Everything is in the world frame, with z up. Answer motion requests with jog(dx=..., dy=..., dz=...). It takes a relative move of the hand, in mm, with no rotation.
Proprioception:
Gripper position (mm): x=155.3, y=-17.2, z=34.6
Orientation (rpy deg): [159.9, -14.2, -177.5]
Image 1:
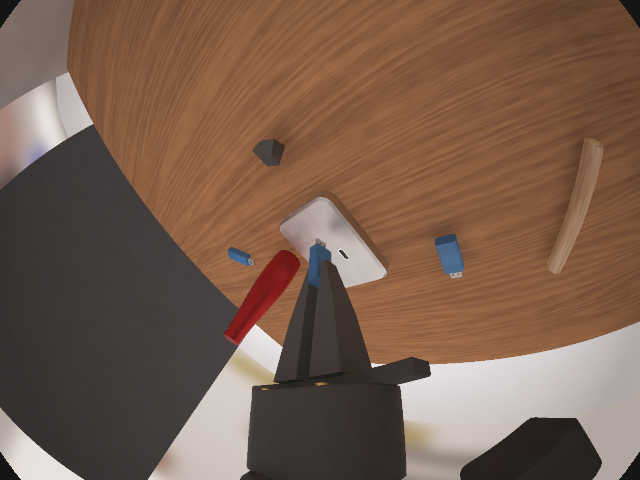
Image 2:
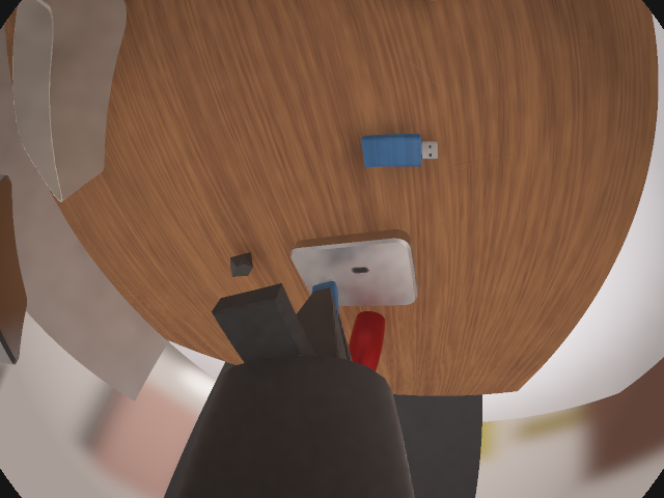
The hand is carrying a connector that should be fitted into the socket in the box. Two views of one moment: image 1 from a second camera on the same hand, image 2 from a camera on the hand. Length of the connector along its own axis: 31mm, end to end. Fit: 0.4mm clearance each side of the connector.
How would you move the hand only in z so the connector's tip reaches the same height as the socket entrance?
jog(dx=0.0, dy=0.0, dz=-8.6)
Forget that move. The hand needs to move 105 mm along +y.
jog(dx=0.0, dy=105.0, dz=0.0)
